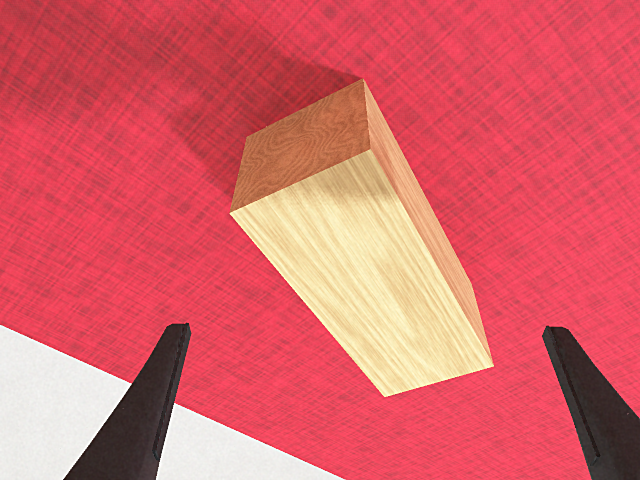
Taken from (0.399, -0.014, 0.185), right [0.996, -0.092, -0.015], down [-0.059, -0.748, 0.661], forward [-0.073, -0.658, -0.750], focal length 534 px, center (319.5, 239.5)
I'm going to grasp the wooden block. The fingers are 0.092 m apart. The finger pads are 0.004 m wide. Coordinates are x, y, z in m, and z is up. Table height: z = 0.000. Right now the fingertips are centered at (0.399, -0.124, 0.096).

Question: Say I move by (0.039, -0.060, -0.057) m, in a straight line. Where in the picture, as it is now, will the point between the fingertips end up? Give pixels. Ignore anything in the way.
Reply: (459, 307)

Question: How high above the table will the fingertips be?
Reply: 0.038 m

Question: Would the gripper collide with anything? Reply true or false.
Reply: true
